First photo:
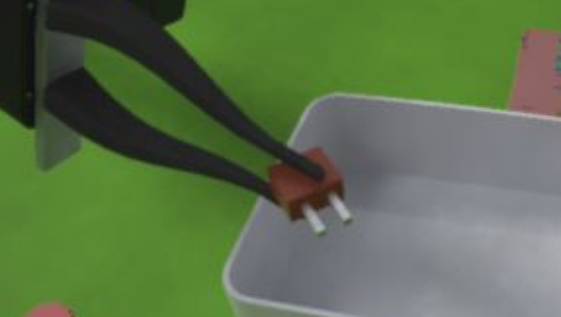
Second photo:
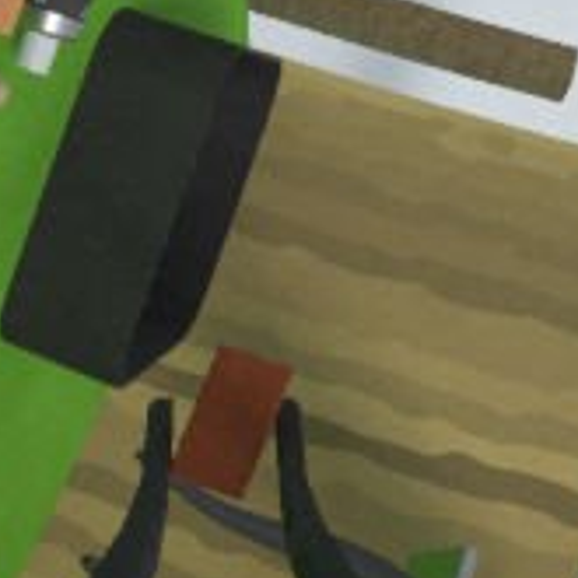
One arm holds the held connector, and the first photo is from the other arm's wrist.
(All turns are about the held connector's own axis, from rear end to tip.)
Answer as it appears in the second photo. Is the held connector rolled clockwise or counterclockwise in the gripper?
Clockwise
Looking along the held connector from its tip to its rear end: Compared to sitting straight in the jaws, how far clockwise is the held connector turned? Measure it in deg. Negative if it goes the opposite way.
-21
